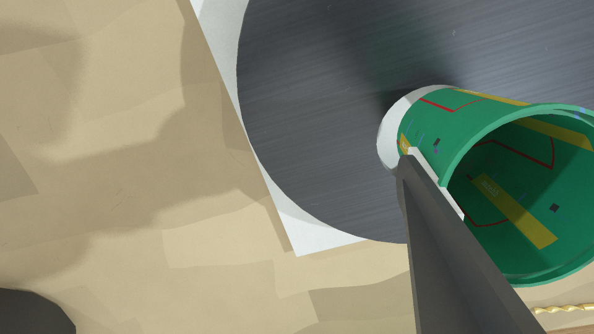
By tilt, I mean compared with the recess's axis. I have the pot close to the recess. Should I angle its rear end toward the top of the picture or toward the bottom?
Bottom
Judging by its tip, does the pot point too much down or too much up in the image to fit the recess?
down
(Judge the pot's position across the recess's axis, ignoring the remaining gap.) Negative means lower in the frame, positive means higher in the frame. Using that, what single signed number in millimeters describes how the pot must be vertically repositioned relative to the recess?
-7 mm
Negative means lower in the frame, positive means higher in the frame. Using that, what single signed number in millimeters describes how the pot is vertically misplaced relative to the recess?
+7 mm
